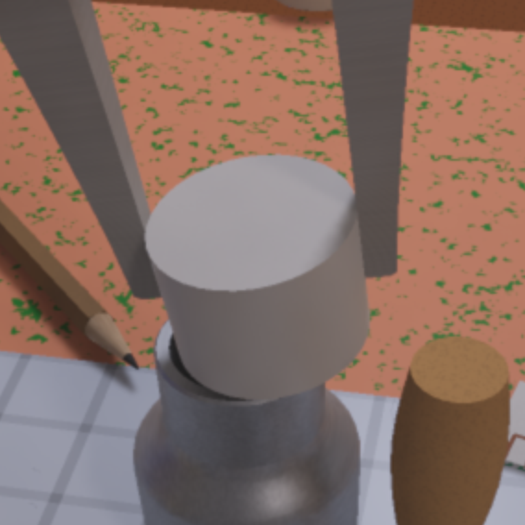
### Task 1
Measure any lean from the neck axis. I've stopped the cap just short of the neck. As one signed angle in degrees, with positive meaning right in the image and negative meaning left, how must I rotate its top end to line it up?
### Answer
7°
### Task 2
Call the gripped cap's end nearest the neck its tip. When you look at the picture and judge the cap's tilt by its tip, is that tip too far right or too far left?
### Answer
The tip is too far right.
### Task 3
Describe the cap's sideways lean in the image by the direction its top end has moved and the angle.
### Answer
Left, 7°
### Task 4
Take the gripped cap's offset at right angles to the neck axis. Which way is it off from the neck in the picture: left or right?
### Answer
Right
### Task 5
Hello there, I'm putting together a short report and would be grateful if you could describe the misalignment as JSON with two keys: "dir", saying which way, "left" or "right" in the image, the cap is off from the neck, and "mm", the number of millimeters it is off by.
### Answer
{"dir": "right", "mm": 7.5}
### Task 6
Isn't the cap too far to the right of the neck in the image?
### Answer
Yes
